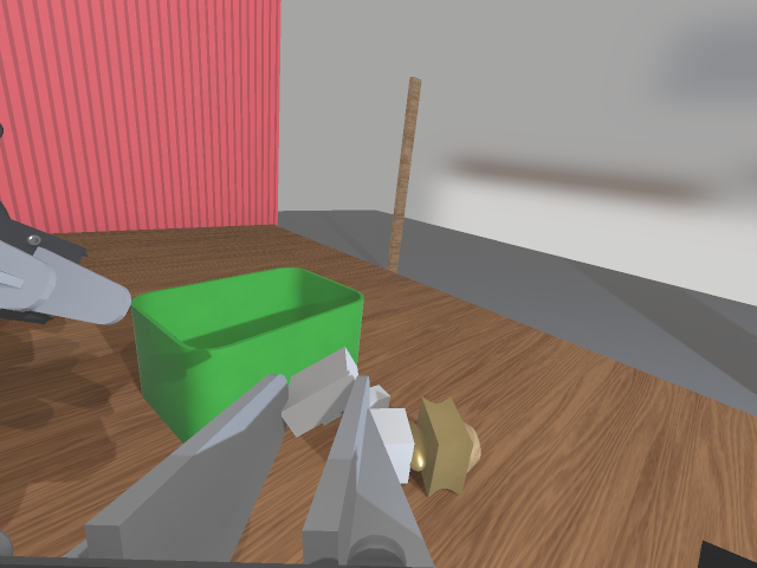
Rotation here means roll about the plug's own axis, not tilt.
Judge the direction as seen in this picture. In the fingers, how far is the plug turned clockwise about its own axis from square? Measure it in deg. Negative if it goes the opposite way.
-28

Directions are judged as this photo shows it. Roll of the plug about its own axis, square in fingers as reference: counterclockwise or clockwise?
Counterclockwise

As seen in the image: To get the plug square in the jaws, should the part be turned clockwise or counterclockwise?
Clockwise

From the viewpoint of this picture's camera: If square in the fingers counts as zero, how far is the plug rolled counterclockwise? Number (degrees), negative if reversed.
28
